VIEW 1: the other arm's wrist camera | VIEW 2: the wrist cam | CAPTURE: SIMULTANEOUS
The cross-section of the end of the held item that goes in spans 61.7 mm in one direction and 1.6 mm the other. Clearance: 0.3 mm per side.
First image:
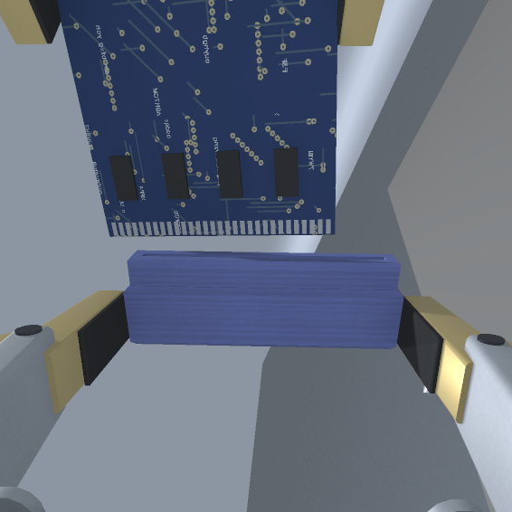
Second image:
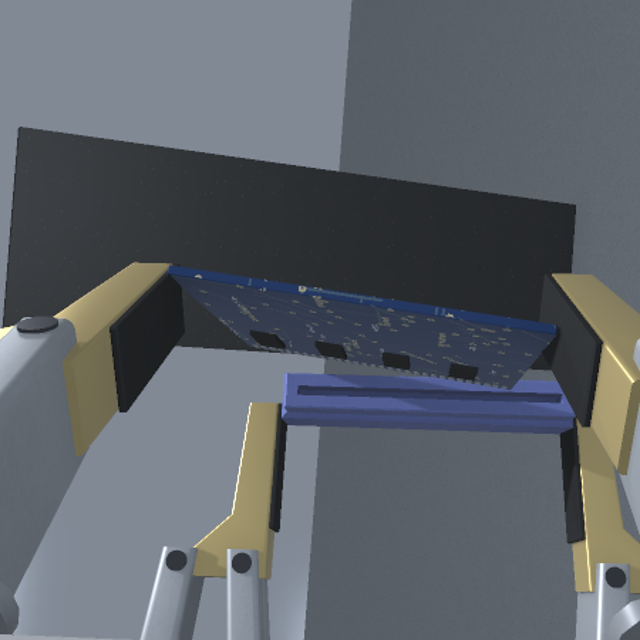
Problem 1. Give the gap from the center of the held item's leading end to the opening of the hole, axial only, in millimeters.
3.8
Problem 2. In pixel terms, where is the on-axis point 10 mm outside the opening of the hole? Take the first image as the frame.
(263, 217)
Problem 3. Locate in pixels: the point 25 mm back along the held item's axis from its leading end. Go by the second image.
(370, 341)
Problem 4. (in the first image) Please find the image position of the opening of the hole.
(263, 256)
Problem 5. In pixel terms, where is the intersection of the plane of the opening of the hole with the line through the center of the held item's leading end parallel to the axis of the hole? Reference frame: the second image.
(377, 367)
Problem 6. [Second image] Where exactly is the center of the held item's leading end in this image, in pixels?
(377, 364)
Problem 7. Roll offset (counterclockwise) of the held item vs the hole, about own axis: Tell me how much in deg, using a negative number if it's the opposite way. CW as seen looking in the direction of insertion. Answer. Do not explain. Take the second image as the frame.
-9
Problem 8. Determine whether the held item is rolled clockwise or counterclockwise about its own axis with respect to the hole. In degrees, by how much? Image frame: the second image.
9° clockwise
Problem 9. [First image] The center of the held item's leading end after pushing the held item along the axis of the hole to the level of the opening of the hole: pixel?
(218, 249)
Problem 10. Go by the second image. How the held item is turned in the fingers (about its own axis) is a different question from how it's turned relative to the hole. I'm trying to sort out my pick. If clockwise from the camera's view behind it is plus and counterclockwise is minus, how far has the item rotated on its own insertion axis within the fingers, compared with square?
9°
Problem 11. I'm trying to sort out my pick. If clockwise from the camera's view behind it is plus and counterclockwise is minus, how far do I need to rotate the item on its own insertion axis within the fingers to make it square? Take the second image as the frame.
-9°
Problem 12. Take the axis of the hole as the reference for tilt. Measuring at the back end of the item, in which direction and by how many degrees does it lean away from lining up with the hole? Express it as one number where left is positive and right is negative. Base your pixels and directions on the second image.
+4°
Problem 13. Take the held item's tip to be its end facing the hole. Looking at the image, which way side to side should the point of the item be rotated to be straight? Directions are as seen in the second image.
Left
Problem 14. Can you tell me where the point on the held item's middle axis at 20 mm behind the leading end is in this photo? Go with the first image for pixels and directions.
(208, 155)
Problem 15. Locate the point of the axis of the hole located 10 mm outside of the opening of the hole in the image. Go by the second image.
(433, 386)
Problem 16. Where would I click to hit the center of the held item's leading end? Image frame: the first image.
(217, 235)
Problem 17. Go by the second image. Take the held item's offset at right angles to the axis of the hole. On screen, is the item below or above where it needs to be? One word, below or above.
above
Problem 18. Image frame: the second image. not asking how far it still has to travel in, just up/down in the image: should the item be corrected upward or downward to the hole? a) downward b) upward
a
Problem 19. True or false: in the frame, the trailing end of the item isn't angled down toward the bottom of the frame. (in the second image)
False
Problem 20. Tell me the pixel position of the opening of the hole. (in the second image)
(429, 394)
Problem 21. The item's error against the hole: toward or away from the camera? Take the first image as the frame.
Away
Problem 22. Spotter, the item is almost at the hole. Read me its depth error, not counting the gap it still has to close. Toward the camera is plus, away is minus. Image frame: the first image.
-6.9 mm
